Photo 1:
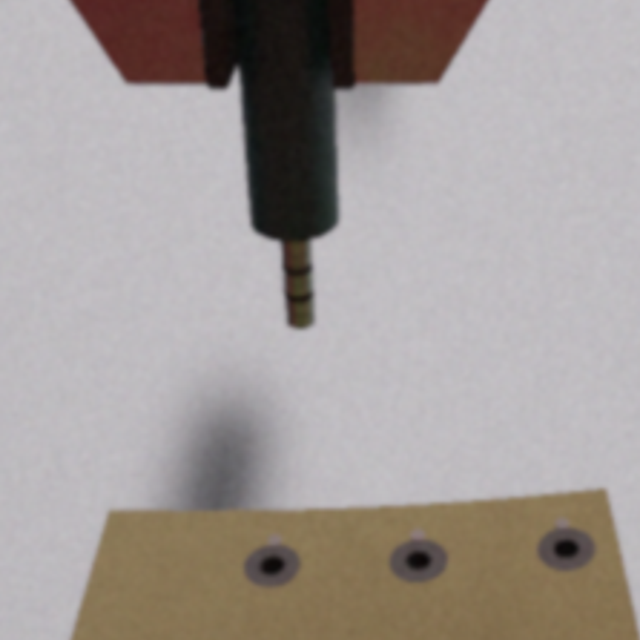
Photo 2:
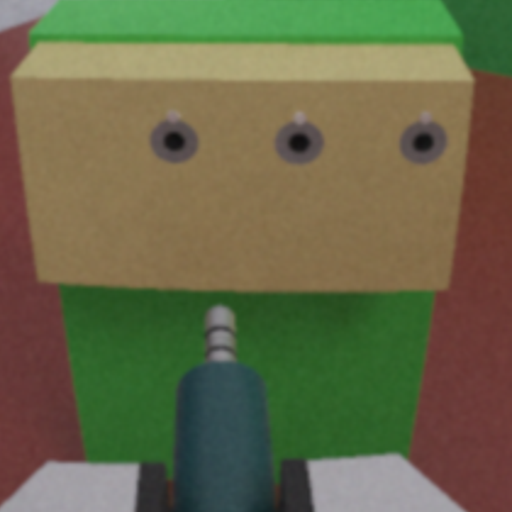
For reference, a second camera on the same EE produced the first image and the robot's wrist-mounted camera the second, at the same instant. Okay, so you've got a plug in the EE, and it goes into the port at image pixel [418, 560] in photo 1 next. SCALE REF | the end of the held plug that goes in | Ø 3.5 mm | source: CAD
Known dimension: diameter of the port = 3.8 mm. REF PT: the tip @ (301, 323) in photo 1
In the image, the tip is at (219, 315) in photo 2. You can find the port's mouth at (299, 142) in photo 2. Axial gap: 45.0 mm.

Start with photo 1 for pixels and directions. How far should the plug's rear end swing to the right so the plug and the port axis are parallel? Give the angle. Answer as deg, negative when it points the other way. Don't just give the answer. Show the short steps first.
Tip at (301, 323)
30 mm back along its center line: (287, 79)
If it were straight, that would be at (263, 81)
The difference has a component of 24.3 px to the right
At about 9.99 px/mm, that's 24.3 / 9.99 = 2.4 mm
Its rear end leans asin(2.4 / 30) = 5° that way, so its tip points to the left
Final answer: -5
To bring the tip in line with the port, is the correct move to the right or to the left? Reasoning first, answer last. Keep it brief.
Tip at (301, 323), port at (418, 560)
Gap along the axis ≈ 45.0 mm
Pushed straight in, it lands at (345, 570)
Its miss has a component of 73.7 px to the left
Scale that way ≈ 7.03 px/mm
Offset = 73.7 / 7.03 = 10.5 mm
Final answer: Right
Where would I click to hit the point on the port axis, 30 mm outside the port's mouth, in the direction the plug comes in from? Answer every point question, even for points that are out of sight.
(402, 408)
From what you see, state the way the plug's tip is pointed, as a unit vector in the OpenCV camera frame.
[0.00, 0.91, 0.41]
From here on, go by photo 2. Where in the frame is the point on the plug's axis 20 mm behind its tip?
(222, 433)
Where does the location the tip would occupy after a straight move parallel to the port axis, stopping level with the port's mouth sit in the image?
(237, 149)
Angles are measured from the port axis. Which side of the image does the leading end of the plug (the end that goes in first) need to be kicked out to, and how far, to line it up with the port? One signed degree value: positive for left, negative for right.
-5°
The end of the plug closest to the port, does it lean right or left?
It leans left.
